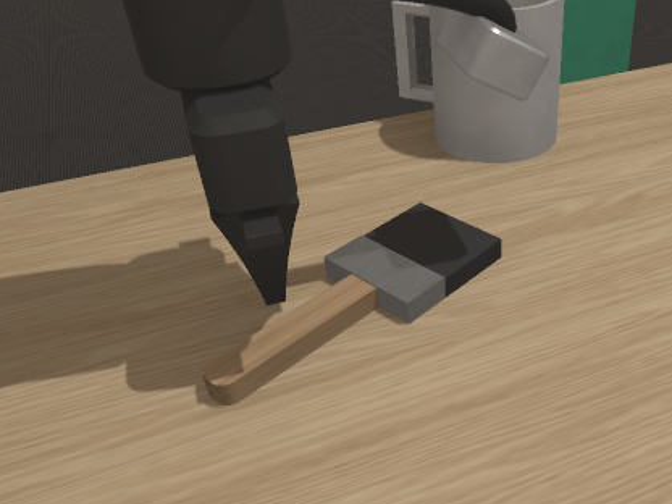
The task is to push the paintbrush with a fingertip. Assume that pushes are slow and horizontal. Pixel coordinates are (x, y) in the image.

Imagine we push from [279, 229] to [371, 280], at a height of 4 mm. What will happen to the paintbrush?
It slides along with almost no turn.
